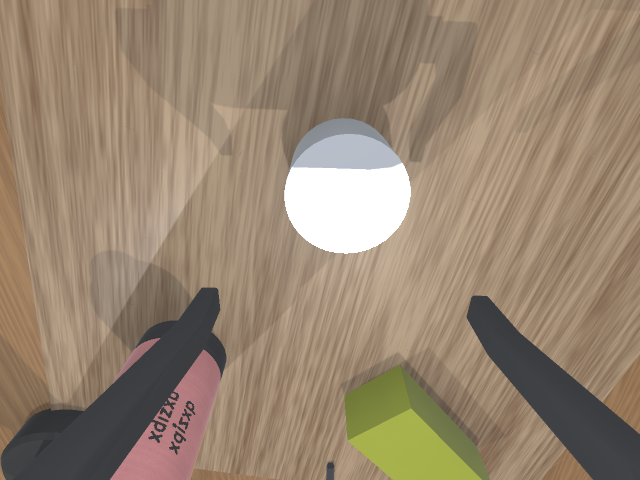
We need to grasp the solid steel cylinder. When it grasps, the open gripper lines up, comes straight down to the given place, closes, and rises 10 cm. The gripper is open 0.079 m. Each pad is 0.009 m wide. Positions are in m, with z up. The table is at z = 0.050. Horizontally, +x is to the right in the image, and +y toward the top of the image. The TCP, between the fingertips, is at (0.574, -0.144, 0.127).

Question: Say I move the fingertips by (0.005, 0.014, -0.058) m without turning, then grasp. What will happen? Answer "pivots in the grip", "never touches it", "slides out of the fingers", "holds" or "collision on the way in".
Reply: holds

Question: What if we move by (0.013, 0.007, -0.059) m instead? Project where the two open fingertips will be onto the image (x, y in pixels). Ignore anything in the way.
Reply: (279, 209) and (454, 215)

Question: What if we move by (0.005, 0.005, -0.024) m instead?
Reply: (247, 250) and (462, 256)

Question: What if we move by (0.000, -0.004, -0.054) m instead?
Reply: (249, 236) and (424, 242)

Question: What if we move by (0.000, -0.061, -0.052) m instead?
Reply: (258, 339) and (411, 343)
